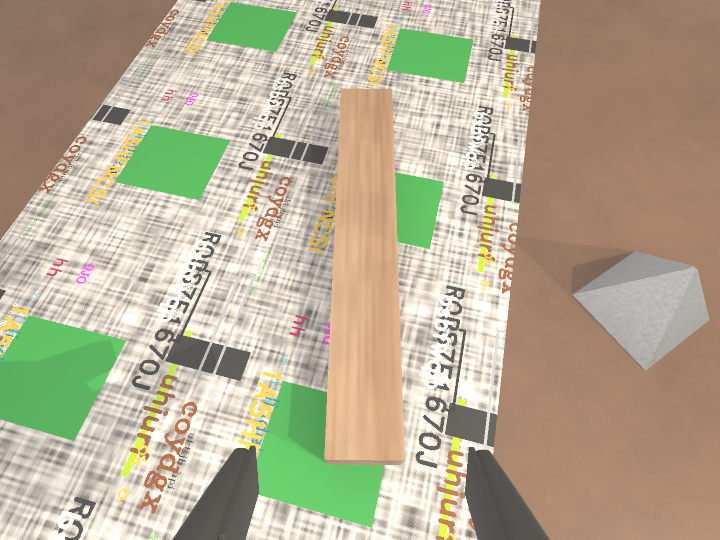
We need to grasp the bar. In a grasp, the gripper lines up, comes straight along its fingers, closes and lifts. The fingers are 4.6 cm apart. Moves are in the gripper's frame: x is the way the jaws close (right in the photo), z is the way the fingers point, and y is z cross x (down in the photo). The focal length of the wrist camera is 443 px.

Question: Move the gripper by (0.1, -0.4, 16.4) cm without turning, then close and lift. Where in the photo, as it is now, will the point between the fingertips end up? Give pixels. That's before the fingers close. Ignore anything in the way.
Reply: (365, 255)

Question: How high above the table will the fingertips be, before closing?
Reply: 1.9 cm

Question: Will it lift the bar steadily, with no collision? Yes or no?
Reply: Yes
